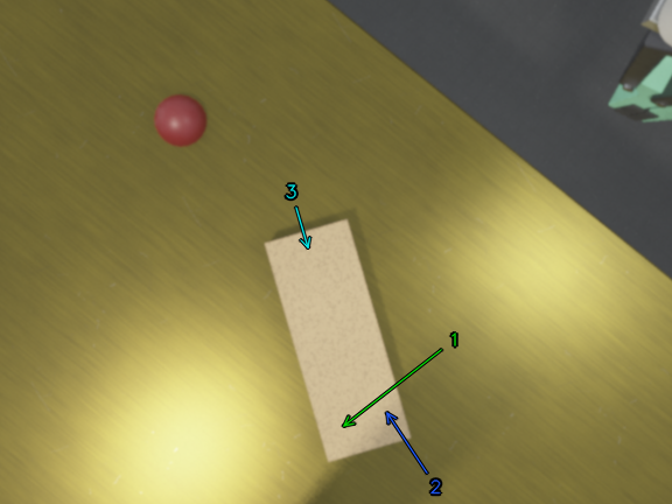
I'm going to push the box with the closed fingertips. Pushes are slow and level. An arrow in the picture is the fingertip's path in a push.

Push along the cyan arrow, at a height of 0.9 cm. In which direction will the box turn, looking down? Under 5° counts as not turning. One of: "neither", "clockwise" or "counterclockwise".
neither
